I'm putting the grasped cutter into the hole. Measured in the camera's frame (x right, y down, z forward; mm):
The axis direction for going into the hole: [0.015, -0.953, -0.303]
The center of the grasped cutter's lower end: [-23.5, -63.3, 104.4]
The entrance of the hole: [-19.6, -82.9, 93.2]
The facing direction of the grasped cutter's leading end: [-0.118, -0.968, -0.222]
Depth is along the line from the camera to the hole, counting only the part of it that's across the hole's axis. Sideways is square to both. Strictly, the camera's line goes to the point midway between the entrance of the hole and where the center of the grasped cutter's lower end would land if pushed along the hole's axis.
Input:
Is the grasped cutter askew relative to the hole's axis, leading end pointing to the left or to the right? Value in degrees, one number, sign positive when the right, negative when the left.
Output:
-7
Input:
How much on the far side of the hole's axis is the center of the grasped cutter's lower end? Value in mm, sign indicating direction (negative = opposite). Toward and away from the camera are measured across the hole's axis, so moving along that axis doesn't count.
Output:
5.3
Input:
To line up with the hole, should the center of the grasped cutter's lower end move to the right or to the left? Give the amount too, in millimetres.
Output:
Right, 2.6 mm
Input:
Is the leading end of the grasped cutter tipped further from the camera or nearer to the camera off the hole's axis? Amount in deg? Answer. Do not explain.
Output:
Further, 6 deg
